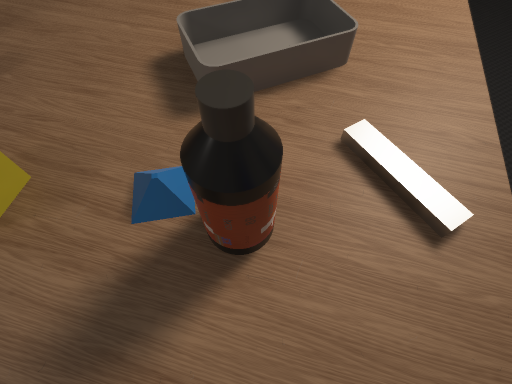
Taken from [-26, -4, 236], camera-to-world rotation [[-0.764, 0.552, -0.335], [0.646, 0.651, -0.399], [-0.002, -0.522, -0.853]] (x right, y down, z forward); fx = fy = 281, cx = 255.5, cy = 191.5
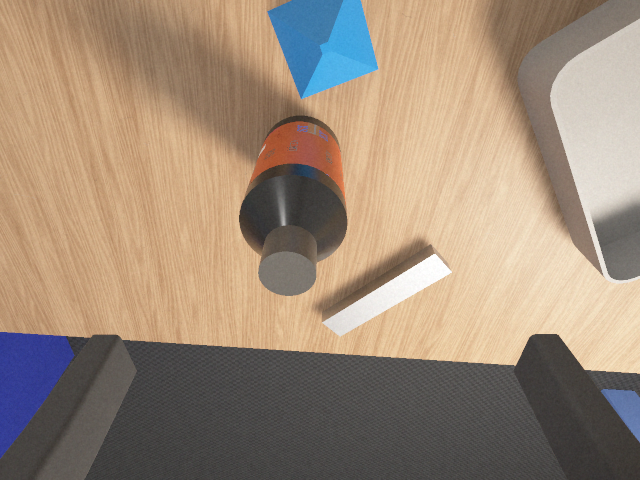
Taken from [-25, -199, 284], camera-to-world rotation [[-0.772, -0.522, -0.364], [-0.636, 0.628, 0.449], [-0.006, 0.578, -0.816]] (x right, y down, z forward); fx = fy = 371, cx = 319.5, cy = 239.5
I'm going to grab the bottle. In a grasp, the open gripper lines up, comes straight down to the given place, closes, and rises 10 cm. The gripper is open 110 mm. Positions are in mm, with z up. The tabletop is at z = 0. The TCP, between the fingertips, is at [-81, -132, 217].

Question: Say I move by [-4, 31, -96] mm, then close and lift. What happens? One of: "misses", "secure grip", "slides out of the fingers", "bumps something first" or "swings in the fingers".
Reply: secure grip
